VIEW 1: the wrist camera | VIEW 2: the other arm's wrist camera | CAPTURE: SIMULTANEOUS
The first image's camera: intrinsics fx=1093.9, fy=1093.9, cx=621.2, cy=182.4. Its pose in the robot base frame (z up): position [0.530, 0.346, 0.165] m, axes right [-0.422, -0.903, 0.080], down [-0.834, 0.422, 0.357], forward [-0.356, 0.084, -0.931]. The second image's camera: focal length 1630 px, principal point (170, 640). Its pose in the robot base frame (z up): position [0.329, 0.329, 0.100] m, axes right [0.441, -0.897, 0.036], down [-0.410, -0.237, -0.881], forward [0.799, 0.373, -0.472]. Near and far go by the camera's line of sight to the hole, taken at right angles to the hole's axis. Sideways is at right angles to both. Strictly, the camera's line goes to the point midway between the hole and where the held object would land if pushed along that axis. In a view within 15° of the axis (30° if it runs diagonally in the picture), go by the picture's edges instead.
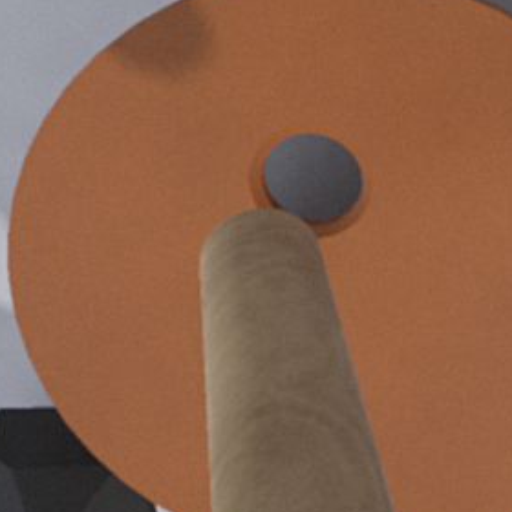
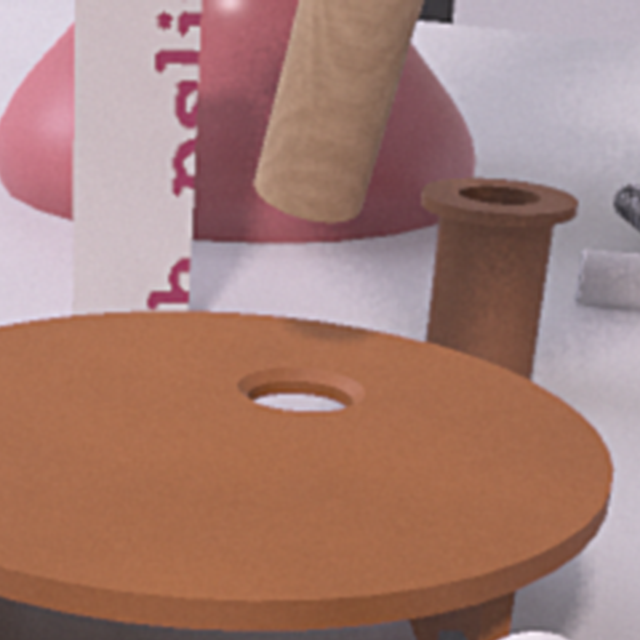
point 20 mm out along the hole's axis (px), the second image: (314, 214)
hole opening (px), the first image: (310, 183)
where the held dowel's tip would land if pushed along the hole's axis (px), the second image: (293, 386)
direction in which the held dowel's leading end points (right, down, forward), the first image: [-0.35, -0.35, 0.87]
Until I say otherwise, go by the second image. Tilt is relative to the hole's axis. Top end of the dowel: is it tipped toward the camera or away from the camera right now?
toward
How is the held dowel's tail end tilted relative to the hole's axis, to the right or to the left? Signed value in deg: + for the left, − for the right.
-10
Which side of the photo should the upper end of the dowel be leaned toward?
The left.
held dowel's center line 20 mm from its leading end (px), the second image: (357, 14)
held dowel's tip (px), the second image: (308, 194)
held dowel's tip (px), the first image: (261, 261)
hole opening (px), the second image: (301, 388)
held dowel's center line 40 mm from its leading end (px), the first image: (299, 490)
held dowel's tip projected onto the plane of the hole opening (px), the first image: (302, 185)
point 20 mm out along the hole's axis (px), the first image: (275, 250)
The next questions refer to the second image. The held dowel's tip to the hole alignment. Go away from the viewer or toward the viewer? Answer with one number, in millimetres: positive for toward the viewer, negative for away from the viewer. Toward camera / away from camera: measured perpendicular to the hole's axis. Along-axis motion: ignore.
+0.6
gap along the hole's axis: 22.0 mm
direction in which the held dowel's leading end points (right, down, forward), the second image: [-0.19, 0.73, 0.65]
